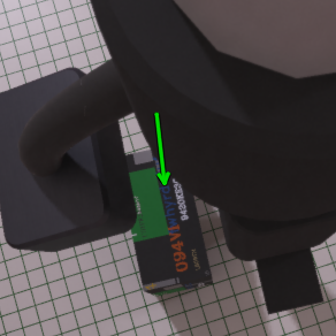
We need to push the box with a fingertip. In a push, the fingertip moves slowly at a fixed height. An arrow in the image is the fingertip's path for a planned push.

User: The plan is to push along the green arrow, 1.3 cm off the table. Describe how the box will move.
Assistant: It slides along with almost no turn.
